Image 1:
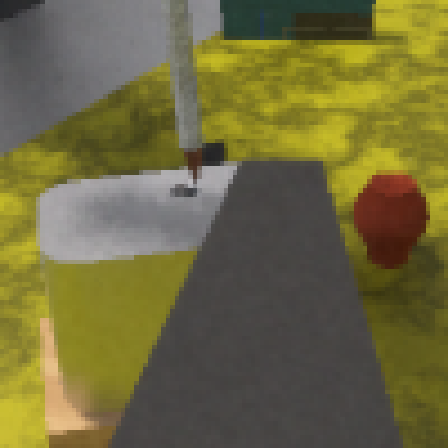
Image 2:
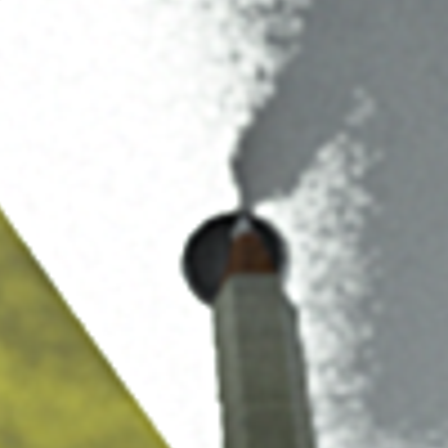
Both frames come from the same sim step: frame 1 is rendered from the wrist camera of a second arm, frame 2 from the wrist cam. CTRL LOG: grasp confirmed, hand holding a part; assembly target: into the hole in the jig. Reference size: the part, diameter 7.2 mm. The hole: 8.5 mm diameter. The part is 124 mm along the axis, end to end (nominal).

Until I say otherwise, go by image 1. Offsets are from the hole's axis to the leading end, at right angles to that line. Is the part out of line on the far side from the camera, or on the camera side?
On the camera side, 2 mm.
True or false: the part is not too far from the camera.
True
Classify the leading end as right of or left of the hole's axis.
right
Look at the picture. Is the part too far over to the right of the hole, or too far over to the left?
right
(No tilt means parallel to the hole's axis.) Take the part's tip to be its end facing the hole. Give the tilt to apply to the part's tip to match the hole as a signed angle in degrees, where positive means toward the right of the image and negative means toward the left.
-4°
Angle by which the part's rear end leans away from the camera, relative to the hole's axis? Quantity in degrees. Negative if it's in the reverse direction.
+2
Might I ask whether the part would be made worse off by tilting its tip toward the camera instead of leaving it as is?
Yes
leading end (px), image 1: (197, 189)
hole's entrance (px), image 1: (185, 190)
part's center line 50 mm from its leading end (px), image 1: (178, 34)
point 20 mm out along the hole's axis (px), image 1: (181, 131)
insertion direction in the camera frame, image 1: [-0.01, 0.87, 0.50]
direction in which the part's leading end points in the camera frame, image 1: [0.06, 0.88, 0.46]
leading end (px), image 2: (243, 220)
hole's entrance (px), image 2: (234, 263)
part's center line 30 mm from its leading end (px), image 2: (264, 411)
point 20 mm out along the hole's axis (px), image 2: (250, 370)
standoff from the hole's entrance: 1 mm
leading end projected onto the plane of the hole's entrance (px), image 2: (242, 214)
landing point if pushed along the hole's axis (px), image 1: (197, 193)
